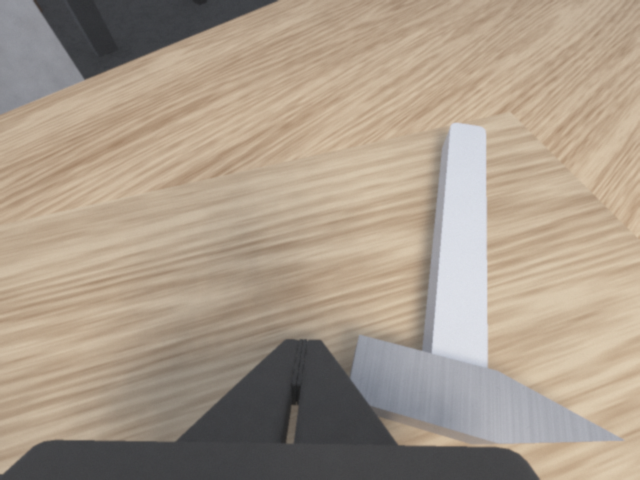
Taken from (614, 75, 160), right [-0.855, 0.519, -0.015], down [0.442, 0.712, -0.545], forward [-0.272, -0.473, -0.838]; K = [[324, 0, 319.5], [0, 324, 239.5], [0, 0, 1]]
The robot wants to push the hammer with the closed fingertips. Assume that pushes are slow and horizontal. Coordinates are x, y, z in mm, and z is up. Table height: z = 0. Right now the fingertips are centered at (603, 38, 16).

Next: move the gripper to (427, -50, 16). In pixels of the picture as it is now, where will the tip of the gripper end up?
(457, 108)

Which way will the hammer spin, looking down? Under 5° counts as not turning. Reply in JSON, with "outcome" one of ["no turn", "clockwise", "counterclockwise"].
{"outcome": "no turn"}

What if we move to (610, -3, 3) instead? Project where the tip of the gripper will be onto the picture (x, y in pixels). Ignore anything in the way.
(254, 293)

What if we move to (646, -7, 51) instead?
(139, 278)

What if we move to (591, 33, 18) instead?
(321, 322)
